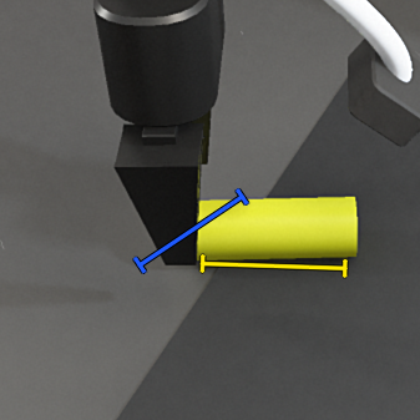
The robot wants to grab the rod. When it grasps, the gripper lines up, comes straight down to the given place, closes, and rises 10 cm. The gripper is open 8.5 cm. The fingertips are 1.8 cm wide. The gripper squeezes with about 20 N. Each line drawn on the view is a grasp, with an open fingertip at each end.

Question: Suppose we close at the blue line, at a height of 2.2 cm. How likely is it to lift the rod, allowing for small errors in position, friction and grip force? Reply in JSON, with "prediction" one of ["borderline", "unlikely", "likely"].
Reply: {"prediction": "unlikely"}
